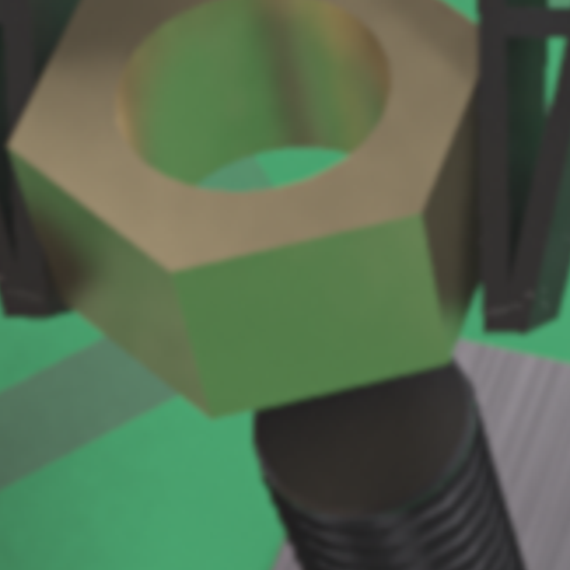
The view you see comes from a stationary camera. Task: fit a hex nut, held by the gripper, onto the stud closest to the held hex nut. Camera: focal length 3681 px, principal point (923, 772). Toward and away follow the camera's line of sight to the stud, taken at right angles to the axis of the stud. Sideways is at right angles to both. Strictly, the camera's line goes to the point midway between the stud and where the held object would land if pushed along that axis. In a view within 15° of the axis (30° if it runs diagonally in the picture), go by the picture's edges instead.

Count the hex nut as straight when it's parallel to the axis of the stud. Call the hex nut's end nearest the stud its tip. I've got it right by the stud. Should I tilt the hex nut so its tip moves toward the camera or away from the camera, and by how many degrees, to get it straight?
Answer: Tip away from the camera, 7°
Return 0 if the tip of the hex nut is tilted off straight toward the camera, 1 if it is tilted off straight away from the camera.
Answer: 0
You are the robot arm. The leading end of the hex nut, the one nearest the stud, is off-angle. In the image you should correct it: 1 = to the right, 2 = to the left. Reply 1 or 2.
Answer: 1
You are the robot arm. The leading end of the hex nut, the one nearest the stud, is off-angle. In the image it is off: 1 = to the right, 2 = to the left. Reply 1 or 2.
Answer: 2
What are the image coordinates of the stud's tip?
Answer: (361, 416)
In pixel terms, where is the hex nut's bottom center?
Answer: (289, 244)
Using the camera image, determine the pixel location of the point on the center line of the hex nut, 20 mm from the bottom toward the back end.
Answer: (254, 93)
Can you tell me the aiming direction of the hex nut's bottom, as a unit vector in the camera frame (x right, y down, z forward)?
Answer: [0.02, 0.56, 0.83]
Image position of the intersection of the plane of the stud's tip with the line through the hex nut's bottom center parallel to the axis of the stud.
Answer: (351, 416)
